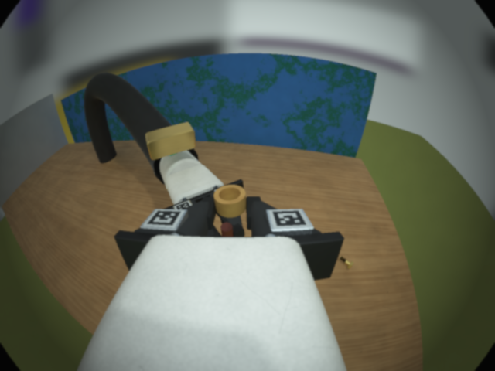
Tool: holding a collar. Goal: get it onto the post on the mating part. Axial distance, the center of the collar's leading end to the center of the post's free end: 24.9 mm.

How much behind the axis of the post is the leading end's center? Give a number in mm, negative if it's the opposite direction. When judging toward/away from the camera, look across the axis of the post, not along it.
-4.2
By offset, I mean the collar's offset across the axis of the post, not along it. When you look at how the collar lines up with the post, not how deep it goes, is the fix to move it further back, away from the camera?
Yes
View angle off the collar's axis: 49 degrees
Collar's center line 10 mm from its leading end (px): (229, 194)
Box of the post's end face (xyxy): [220, 222, 232, 231]
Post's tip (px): (226, 226)
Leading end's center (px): (231, 207)
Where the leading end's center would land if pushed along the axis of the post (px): (233, 230)
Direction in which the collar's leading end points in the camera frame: [0.04, 0.82, 0.57]
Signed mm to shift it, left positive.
4.7 mm
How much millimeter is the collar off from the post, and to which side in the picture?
4.7 mm to the right
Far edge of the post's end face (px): (226, 222)
